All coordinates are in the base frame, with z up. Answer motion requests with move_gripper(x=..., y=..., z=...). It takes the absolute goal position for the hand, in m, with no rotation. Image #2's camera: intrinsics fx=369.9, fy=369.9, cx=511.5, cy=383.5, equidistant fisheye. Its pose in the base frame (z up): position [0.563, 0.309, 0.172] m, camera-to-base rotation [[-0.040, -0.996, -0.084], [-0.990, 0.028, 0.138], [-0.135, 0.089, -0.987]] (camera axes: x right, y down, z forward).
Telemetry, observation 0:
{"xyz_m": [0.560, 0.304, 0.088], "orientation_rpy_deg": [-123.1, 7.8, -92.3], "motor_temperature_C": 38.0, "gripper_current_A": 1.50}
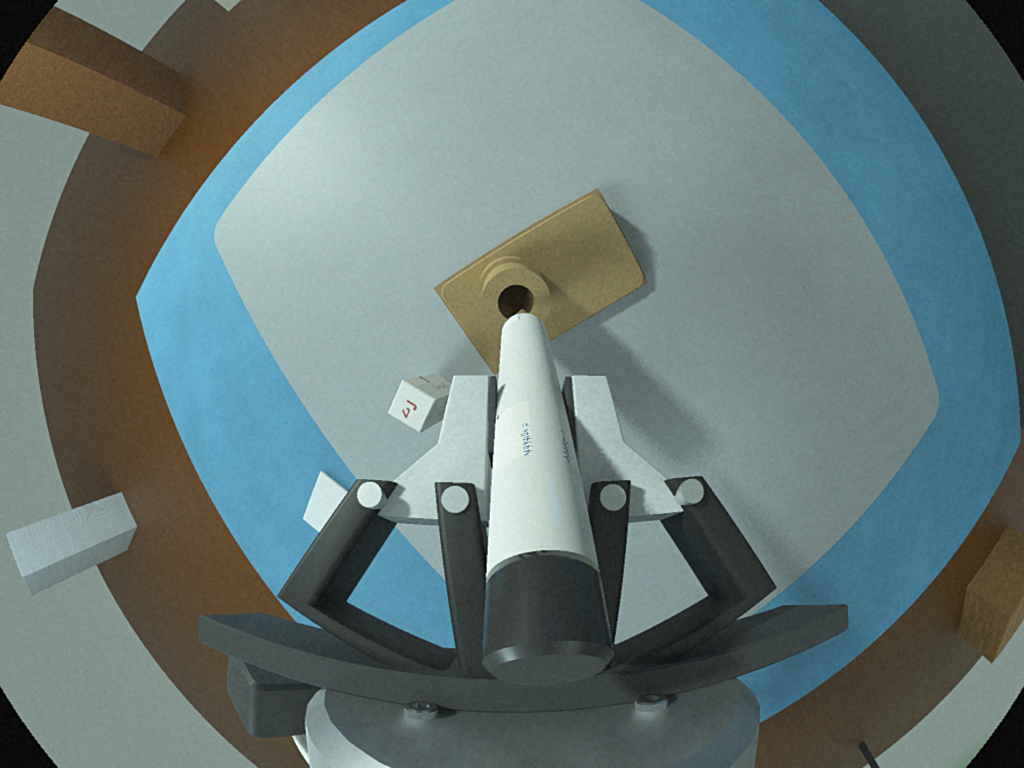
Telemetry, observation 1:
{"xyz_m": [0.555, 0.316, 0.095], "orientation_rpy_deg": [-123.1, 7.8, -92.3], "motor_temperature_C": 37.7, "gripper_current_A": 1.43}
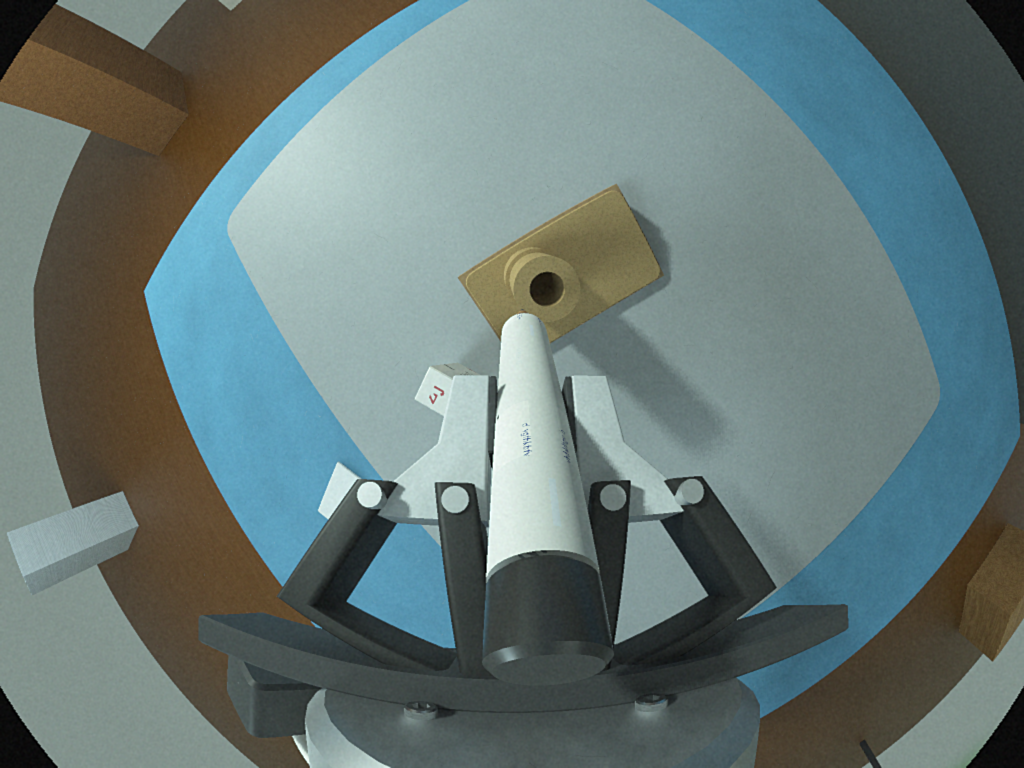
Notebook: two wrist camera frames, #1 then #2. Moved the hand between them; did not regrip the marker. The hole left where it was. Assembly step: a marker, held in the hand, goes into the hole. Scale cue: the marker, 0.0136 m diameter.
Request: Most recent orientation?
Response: [-123.1, 7.8, -92.3]
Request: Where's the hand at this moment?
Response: [0.555, 0.316, 0.095]
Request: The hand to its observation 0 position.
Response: move_gripper(x=0.560, y=0.304, z=0.088)
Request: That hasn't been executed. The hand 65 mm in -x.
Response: move_gripper(x=0.490, y=0.316, z=0.095)
